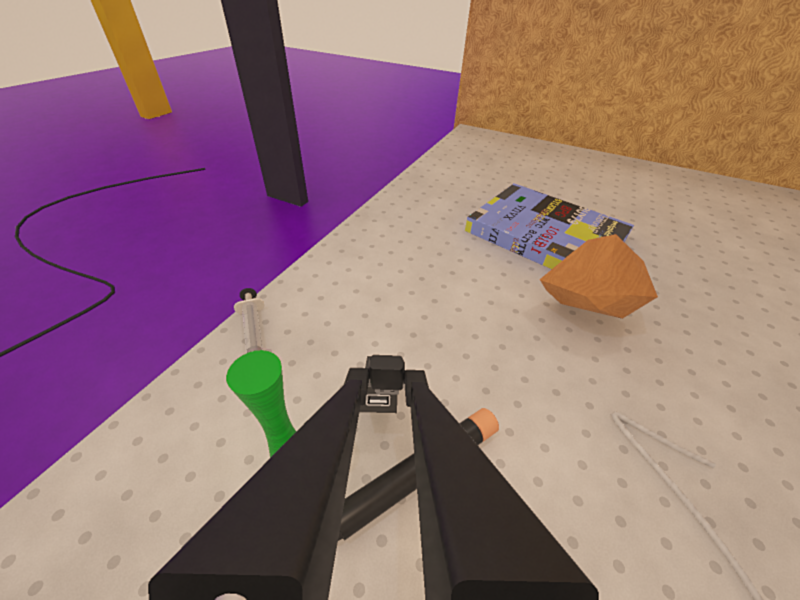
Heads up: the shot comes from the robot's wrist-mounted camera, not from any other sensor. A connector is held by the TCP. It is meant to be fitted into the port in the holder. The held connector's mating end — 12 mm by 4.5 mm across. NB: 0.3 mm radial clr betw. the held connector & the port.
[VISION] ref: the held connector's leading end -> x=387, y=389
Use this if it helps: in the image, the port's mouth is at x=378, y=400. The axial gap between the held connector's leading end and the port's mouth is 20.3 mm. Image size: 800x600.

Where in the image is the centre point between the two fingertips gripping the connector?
x=386, y=375
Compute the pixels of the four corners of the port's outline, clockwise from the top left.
x=367, y=395, x=389, y=396, x=388, y=404, x=367, y=404
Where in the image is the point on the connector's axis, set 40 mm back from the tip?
x=386, y=362
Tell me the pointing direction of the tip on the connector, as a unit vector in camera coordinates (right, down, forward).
[-0.02, 0.51, 0.86]
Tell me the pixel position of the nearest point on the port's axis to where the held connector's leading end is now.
x=376, y=409
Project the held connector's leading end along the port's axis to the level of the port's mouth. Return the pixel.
x=388, y=382
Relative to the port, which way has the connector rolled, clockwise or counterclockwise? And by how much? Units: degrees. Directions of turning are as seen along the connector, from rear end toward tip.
clockwise, 1°
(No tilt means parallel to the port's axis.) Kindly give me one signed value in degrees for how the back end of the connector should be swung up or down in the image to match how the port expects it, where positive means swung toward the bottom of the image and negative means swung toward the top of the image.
+29°
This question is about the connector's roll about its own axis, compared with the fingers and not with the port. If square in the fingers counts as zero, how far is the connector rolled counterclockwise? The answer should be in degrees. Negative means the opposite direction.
-1
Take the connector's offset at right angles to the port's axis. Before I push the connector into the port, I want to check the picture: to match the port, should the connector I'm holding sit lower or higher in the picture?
lower
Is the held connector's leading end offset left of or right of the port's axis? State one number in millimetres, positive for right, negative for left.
+5.7
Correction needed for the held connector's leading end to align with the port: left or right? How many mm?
left, 5.7 mm
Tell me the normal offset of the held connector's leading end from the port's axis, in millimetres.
11.8 mm
